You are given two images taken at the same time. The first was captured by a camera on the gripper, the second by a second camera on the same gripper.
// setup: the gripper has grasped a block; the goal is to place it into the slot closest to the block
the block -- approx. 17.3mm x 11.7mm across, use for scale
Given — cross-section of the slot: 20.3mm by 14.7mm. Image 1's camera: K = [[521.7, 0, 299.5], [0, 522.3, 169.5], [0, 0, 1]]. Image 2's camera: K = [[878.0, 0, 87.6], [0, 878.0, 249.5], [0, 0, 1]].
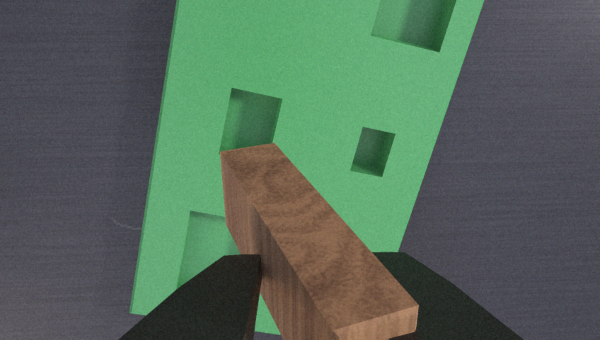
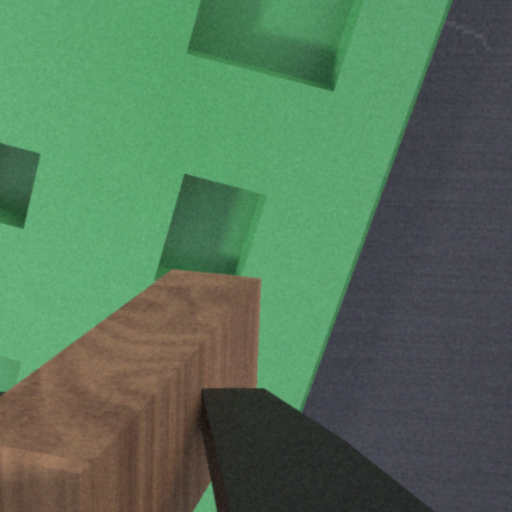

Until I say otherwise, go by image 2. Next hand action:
Tilt the block's tail end 16 deg to the right and 7 deg further from the camera, pivoting on its leading end. Twist it 15 deg clockwise, as seen from its tail end. Then push it straight in.
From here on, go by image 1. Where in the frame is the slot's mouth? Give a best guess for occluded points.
x=250, y=127
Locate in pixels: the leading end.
x=248, y=183
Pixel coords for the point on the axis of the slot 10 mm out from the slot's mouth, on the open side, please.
x=249, y=137
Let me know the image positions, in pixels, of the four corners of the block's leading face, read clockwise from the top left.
x=222, y=152, x=270, y=144, x=273, y=210, x=227, y=219
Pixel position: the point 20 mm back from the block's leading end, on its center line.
x=280, y=230
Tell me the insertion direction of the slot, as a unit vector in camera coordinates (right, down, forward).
[-0.08, -0.36, 0.93]
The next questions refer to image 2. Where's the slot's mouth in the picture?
x=209, y=238
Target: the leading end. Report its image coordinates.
x=215, y=336
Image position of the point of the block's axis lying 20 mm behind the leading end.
x=166, y=390
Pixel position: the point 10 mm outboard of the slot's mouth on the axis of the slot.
x=210, y=256
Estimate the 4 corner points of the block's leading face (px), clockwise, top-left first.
x=177, y=273, x=257, y=281, x=252, y=400, x=175, y=388
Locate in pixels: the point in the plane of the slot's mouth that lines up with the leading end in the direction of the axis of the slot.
x=208, y=239
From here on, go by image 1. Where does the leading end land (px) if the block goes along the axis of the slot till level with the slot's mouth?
x=250, y=126
